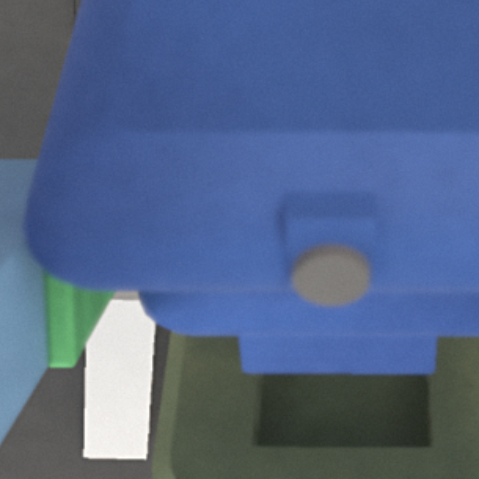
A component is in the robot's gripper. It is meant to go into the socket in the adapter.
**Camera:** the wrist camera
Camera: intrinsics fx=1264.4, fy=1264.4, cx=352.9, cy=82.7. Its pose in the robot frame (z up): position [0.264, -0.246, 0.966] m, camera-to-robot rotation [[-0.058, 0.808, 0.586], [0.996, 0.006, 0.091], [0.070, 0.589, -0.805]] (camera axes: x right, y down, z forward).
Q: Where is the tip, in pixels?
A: (340, 301)

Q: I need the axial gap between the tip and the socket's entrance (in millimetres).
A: 15 mm

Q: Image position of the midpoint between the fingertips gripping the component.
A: (339, 216)

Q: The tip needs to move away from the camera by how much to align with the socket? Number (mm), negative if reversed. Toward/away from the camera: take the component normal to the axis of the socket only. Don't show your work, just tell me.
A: 2

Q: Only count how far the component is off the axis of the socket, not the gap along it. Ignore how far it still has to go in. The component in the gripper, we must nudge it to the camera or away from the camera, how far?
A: Away from the camera, 2 mm.

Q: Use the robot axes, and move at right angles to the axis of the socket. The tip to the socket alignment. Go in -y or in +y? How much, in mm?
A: 0 mm

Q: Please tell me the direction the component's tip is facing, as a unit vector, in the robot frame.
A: [0.99, 0.07, -0.10]

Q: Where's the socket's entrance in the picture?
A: (343, 371)

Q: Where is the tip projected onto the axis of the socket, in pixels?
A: (341, 282)

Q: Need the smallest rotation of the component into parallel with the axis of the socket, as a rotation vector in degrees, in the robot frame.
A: [0, 0, 0]

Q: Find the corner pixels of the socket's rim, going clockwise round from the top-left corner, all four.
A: (262, 303), (426, 303), (433, 447), (251, 447)

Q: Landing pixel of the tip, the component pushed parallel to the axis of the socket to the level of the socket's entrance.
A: (341, 390)

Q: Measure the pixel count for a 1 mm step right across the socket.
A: 9.0

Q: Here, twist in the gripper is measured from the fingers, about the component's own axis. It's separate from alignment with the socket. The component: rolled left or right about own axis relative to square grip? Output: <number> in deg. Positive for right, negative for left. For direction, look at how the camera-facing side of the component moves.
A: 0

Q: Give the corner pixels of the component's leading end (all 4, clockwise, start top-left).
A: (259, 236), (423, 237), (429, 373), (248, 373)

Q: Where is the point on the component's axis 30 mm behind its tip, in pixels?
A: (335, 79)

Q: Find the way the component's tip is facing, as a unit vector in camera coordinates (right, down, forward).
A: [0.01, 0.75, 0.66]

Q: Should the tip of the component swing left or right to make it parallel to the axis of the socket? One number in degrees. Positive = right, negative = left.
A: 0
